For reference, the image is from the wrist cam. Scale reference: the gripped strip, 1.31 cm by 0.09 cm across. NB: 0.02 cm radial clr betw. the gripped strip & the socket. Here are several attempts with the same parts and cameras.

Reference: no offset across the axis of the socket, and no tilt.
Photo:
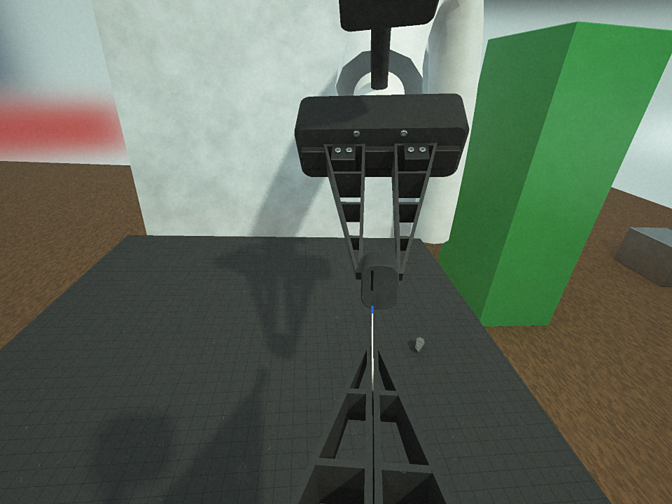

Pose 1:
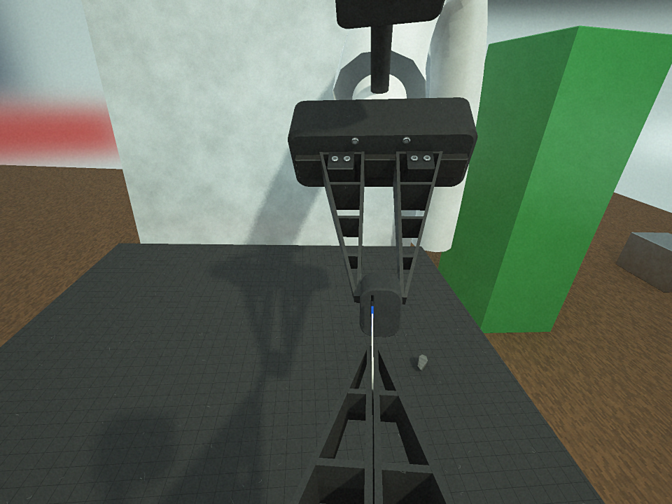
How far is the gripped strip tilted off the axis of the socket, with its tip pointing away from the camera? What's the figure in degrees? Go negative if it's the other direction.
0
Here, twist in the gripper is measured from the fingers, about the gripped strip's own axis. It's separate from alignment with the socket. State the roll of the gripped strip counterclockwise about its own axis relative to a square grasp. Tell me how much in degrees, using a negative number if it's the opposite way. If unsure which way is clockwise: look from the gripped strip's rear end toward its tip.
0
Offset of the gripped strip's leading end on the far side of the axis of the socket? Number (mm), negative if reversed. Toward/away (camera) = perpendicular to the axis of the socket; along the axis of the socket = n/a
0.0
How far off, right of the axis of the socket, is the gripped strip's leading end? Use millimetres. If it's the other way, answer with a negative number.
0.1
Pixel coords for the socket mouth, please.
(371, 306)
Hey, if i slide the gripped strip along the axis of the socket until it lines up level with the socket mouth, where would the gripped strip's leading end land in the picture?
(372, 306)
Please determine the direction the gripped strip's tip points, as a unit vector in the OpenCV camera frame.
[0.08, -0.46, 0.88]

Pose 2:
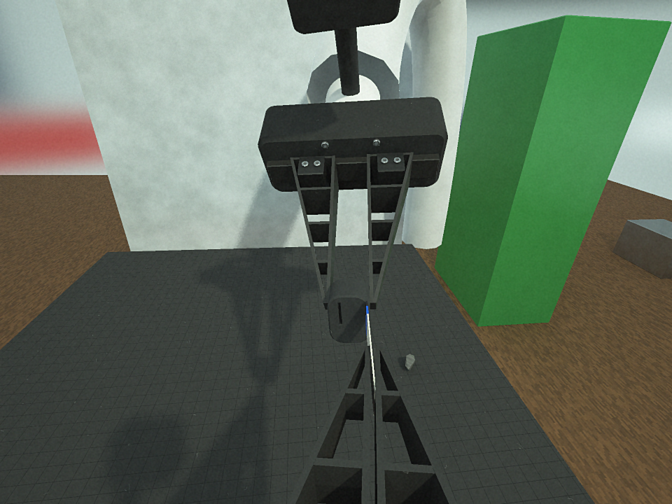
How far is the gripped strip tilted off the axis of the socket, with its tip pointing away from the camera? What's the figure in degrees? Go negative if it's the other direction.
0
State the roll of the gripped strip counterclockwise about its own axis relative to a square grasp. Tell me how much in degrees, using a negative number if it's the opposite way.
0
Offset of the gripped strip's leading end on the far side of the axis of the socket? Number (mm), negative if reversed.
-3.0
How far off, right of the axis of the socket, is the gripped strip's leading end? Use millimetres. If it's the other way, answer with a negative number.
13.0
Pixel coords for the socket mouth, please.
(339, 314)
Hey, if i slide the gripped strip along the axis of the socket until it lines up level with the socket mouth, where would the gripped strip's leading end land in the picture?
(366, 310)
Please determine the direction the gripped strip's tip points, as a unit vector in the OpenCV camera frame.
[0.01, -0.47, 0.88]

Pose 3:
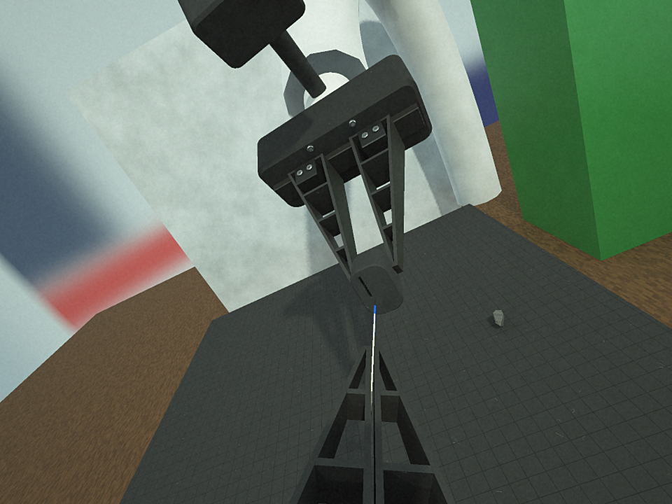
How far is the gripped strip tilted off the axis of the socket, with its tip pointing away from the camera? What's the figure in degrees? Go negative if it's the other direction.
0
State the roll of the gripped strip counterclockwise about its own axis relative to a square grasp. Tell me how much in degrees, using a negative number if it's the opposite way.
0
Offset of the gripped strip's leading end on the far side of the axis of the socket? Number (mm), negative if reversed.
5.4
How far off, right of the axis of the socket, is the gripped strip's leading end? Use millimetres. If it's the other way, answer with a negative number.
5.2
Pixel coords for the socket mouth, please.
(365, 287)
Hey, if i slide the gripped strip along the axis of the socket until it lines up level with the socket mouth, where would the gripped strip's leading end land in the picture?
(375, 296)
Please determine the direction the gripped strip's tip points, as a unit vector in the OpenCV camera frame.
[0.12, -0.48, 0.87]

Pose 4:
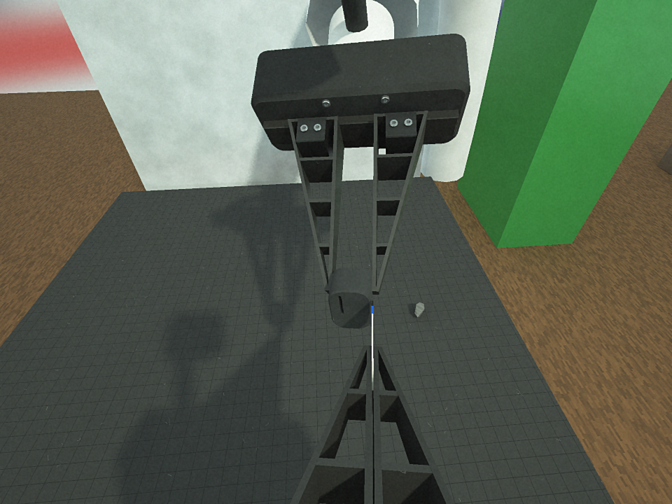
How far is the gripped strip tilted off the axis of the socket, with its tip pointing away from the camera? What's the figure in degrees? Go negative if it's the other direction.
15
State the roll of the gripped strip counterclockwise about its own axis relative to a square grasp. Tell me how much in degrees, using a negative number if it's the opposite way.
0
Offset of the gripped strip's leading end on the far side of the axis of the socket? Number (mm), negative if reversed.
0.1
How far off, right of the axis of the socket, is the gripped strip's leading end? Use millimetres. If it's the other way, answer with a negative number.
15.5
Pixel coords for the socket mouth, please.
(340, 305)
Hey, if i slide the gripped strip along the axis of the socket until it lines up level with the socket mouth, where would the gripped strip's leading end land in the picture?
(372, 308)
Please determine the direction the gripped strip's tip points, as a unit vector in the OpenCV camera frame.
[0.08, -0.47, 0.88]
